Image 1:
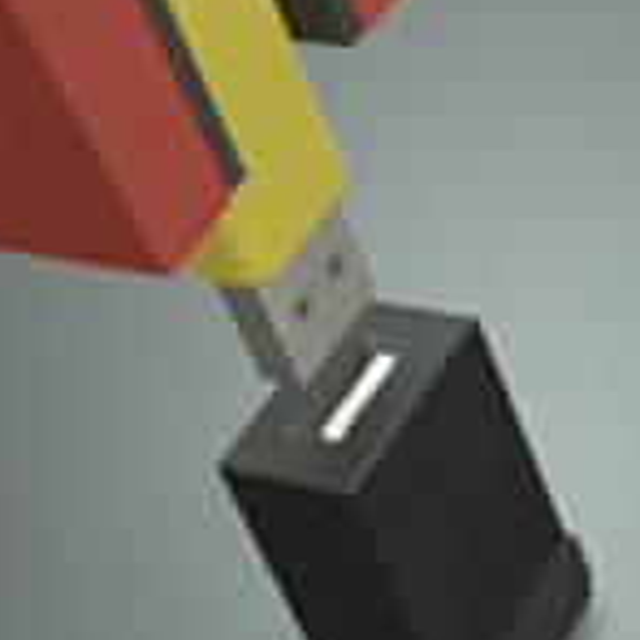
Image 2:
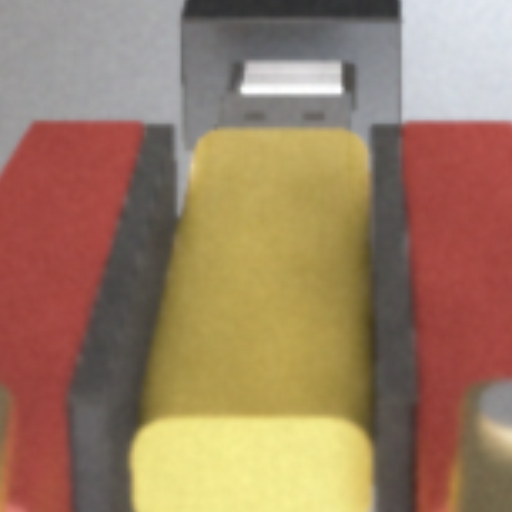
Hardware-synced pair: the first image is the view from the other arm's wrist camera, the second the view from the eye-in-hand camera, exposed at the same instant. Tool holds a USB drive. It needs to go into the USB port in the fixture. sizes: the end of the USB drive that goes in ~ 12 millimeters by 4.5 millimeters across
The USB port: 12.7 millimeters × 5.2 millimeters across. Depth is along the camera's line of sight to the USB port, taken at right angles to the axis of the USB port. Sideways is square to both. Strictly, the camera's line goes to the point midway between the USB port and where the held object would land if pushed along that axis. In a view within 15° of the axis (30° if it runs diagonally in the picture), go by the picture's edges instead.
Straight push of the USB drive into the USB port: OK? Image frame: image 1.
Yes. It's lined up and straight, so push it straight in.
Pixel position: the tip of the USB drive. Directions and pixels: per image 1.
(320, 335)
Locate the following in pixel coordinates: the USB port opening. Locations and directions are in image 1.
(346, 387)
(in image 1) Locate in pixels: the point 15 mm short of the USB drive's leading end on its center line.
(256, 196)
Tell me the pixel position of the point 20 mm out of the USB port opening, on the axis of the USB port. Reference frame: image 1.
(263, 206)
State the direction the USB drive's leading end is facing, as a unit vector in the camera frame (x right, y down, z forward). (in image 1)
[0.24, 0.66, 0.71]
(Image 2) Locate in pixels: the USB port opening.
(291, 87)
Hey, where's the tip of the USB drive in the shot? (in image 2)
(287, 113)
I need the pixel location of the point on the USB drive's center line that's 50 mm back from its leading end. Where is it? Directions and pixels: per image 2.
(255, 443)
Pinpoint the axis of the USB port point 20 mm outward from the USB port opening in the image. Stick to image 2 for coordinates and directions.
(282, 181)
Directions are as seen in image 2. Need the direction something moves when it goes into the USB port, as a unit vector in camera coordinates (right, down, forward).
[0.00, -0.26, 0.97]
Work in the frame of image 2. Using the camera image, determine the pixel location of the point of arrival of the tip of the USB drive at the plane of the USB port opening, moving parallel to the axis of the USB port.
(289, 87)
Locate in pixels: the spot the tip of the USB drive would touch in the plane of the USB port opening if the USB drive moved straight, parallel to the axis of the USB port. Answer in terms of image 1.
(344, 389)
